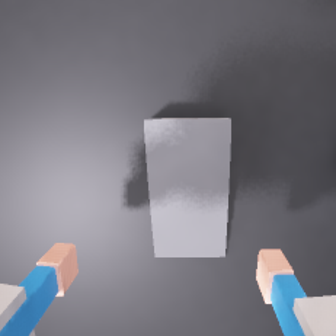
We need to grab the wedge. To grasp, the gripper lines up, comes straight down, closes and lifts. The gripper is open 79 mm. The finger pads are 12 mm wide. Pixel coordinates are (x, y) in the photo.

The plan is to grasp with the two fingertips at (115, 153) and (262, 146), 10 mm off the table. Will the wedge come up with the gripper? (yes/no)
yes
